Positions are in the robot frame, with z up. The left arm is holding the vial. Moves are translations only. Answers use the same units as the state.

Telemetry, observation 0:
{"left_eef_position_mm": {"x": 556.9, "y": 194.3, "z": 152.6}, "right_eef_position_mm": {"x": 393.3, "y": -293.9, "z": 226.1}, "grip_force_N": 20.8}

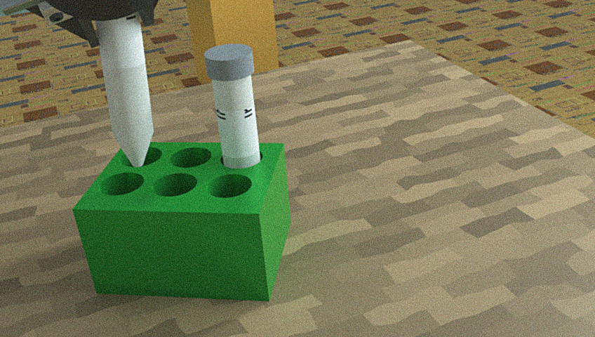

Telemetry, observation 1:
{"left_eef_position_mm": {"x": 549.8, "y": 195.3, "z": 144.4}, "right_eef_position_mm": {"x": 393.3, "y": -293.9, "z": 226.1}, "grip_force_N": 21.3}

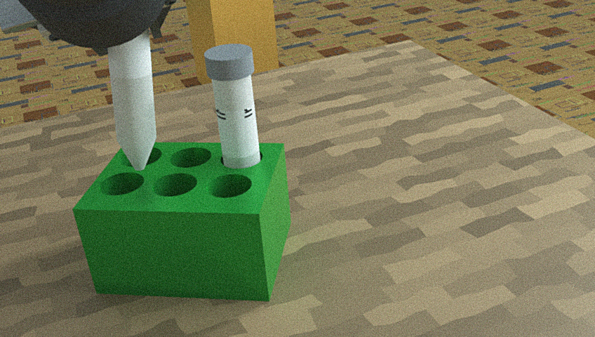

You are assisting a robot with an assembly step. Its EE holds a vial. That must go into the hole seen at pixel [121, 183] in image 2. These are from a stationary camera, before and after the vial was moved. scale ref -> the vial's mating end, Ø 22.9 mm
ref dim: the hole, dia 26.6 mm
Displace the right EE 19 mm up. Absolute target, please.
{"x": 393.3, "y": -293.9, "z": 245.1}
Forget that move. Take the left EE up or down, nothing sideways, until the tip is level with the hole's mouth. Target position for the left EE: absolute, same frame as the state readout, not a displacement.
{"x": 549.8, "y": 195.3, "z": 140.5}
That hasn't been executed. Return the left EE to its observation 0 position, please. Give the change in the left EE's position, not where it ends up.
{"x": 7.1, "y": -1.0, "z": 8.2}
